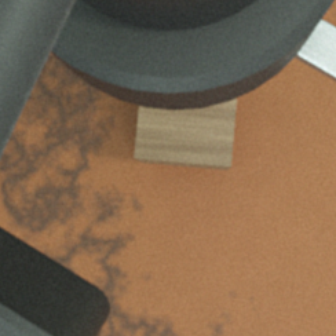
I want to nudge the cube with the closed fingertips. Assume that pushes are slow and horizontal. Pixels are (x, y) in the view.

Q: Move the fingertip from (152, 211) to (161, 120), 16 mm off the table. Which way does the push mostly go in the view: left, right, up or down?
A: up

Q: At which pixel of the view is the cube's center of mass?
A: (188, 119)

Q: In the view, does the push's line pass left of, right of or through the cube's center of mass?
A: Left of it

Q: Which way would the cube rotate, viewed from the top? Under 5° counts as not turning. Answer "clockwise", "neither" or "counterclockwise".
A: clockwise
